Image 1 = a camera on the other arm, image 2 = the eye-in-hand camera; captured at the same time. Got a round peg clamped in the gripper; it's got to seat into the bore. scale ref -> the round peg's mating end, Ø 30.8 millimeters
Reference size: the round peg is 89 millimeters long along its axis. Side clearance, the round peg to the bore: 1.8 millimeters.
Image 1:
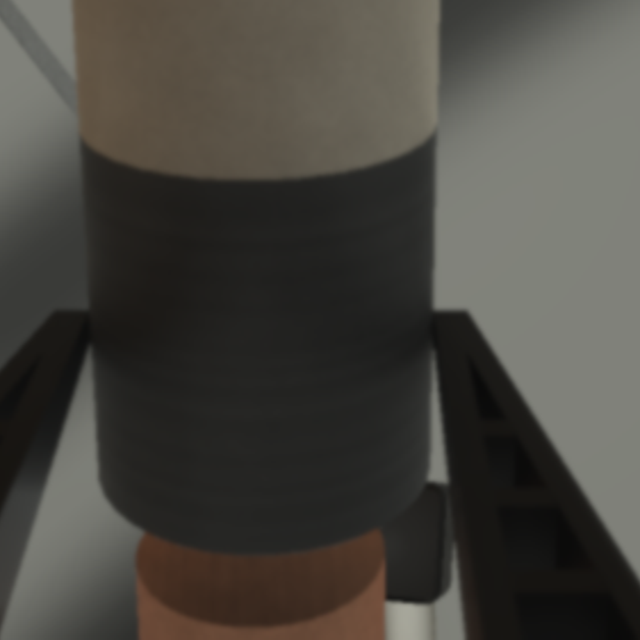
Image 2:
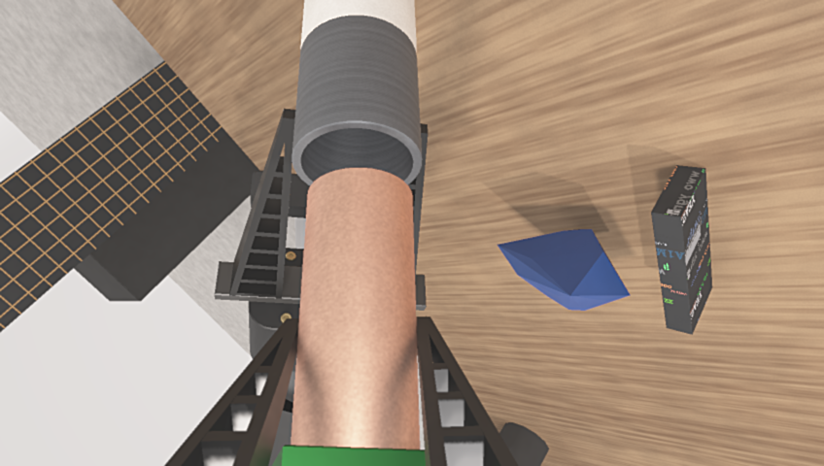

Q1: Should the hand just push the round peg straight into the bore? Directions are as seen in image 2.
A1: Yes. It's lined up and straight, so slide it straight in.
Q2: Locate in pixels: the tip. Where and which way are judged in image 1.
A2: (260, 549)
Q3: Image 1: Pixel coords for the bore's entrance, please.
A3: (265, 460)
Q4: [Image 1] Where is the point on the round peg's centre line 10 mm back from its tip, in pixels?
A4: (262, 618)
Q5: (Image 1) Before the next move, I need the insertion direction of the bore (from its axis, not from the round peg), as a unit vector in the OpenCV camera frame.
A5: [0.00, -0.96, -0.29]
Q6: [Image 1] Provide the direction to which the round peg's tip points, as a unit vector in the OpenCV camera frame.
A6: [0.00, -0.96, -0.29]
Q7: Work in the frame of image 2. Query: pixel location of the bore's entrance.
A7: (357, 164)
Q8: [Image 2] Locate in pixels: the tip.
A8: (360, 198)
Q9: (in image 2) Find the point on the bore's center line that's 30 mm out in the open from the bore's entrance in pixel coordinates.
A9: (356, 249)
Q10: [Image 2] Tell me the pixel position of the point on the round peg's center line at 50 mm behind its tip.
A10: (357, 361)
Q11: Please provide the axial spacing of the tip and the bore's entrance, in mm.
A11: 13.3 mm
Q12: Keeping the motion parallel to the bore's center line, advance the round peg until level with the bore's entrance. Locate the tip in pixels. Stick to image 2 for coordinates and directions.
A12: (360, 161)
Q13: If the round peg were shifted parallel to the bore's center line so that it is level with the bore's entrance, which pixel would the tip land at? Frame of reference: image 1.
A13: (258, 455)
